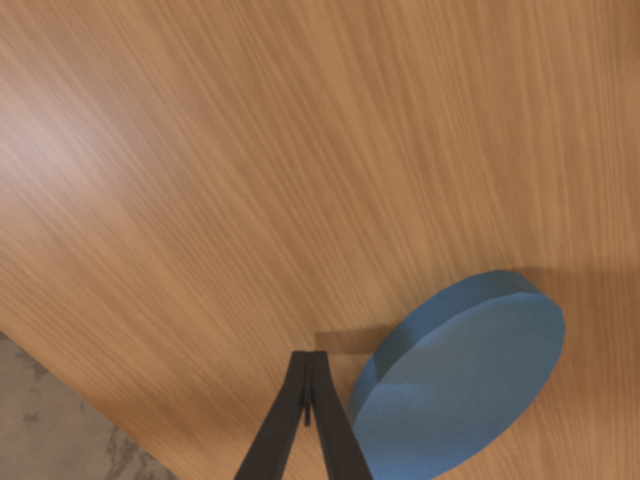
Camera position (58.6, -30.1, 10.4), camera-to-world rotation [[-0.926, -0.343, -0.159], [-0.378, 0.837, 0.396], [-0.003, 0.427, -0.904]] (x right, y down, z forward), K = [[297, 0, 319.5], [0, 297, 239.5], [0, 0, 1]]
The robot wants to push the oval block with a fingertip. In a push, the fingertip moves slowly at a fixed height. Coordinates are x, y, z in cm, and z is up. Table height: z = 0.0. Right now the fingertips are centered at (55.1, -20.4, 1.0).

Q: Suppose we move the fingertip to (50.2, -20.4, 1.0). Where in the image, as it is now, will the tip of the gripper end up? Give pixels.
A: (408, 391)

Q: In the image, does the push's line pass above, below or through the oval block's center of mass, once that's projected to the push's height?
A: Through it

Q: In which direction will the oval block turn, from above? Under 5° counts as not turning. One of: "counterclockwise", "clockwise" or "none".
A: none
